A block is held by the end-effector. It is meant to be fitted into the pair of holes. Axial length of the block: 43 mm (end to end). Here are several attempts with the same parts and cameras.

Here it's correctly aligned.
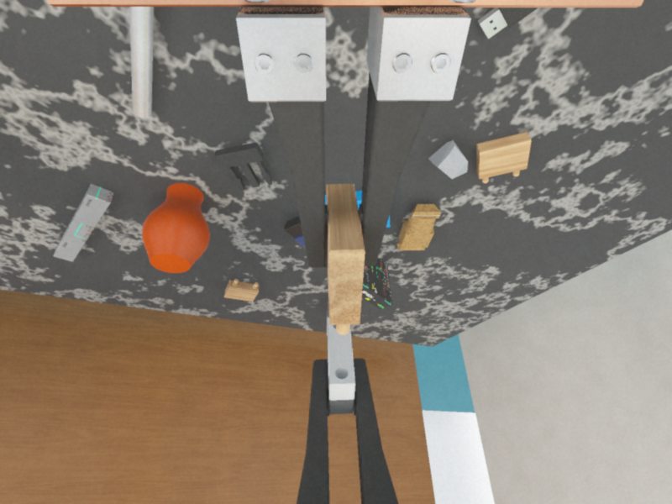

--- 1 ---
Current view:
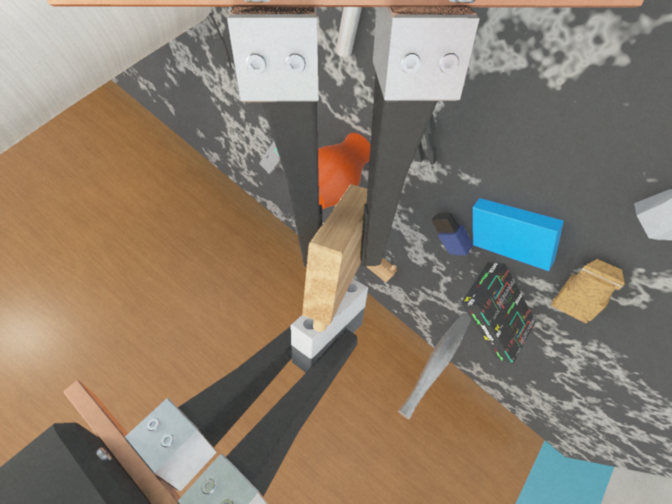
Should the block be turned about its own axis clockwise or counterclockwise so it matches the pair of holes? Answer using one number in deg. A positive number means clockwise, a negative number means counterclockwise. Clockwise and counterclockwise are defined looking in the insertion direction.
19
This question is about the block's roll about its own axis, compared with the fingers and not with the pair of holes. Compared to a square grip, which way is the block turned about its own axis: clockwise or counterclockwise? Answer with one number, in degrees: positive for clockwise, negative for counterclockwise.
22
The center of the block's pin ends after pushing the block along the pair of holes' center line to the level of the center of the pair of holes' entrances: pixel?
(331, 304)

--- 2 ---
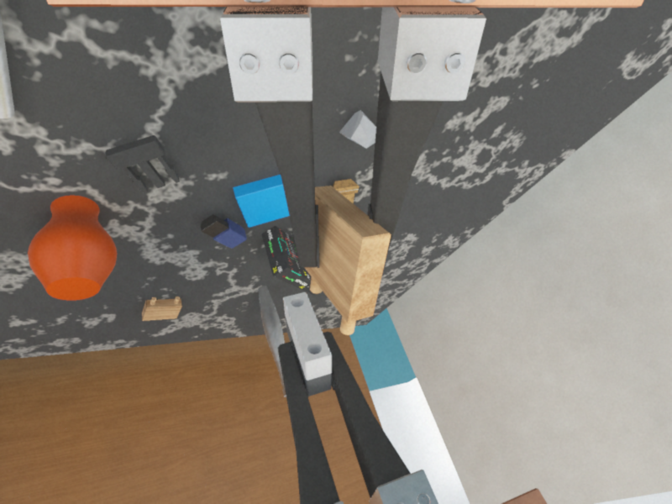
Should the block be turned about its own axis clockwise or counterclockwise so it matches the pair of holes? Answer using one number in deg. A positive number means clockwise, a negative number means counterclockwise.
9
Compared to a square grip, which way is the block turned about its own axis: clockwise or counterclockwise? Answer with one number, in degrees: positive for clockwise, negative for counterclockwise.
-26
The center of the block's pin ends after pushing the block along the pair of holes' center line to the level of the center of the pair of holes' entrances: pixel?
(330, 328)

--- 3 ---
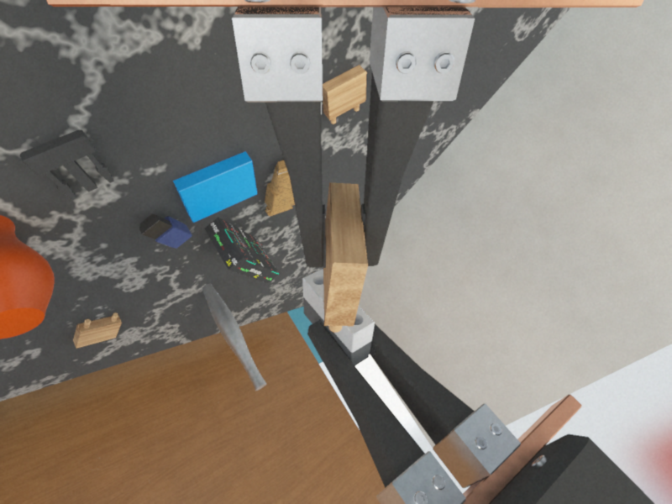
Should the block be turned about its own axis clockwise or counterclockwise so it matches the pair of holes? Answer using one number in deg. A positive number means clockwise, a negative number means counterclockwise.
-34
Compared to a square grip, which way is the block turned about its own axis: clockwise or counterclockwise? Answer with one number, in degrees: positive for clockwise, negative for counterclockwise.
0
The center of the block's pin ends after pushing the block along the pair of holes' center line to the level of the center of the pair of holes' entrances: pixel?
(334, 302)

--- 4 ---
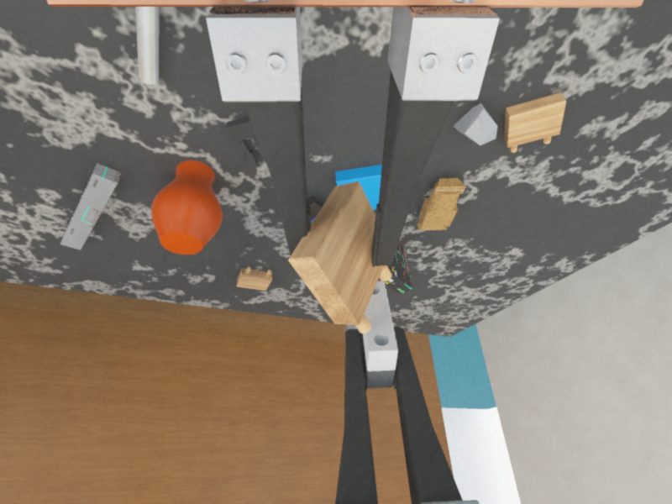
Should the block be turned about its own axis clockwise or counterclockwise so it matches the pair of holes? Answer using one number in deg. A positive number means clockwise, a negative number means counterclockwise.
-27
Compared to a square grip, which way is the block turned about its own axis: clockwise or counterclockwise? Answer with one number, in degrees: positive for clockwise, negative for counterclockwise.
28
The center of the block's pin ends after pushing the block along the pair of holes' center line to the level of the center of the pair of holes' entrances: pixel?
(376, 307)

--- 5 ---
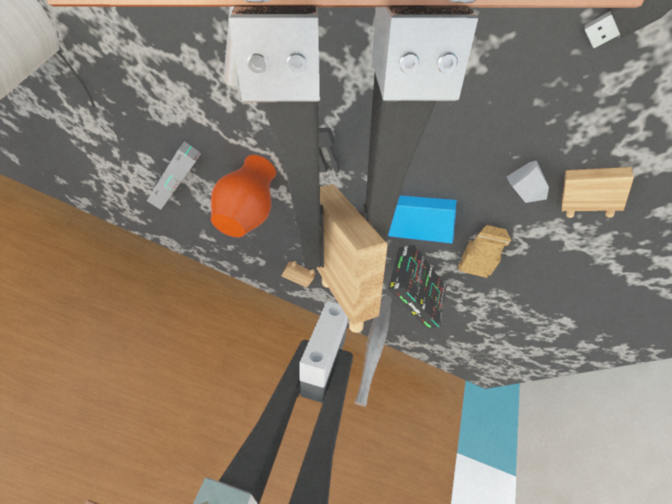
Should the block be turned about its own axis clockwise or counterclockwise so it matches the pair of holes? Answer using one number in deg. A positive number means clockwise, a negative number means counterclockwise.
41
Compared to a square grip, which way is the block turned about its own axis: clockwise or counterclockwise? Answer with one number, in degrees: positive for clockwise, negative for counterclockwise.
-22
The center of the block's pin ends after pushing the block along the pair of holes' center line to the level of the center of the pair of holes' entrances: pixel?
(338, 333)

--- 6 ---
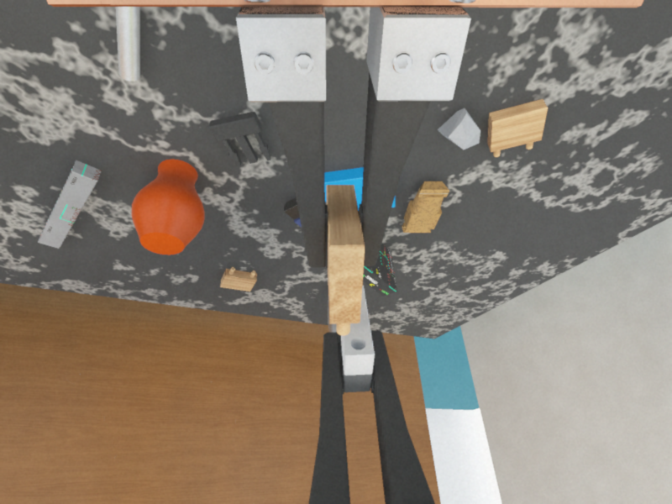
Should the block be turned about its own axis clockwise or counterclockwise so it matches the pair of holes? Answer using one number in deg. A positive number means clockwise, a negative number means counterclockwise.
-1
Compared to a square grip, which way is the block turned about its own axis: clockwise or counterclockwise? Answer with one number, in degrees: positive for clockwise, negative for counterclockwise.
0
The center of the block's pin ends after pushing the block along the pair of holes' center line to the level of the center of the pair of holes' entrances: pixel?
(341, 309)

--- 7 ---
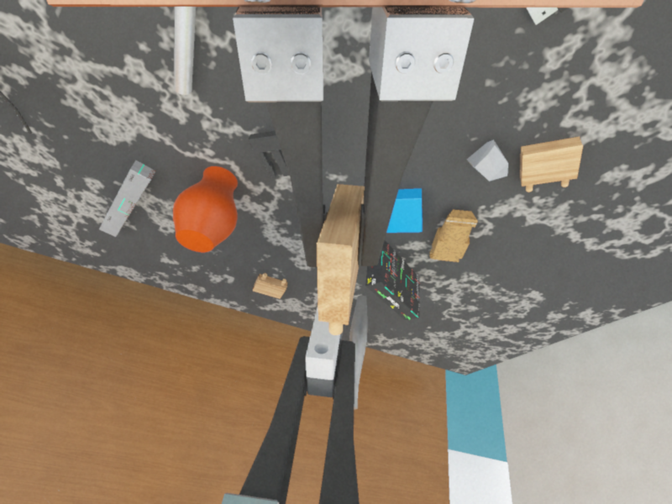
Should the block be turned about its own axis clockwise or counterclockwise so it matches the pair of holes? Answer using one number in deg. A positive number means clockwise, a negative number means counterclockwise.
-2
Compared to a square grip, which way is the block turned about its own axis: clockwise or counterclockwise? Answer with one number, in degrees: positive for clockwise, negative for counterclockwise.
11
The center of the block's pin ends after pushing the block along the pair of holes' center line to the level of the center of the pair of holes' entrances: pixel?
(340, 324)
